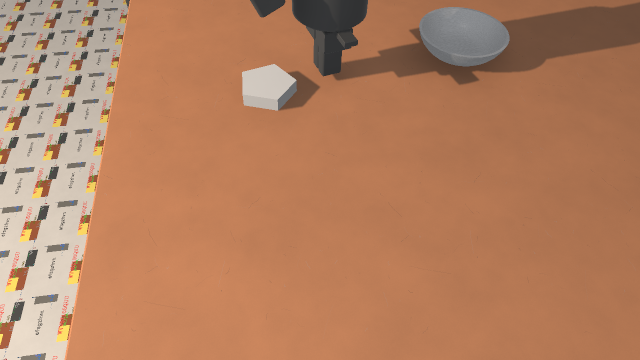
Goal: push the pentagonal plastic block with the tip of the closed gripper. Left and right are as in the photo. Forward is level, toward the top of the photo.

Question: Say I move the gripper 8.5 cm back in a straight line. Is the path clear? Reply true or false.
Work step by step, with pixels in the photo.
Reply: Path of the gripper's tip: (326, 67) to (328, 120)
Height above the table: 0.8 cm to 0.8 cm
Nothing is in the way.
Answer: true
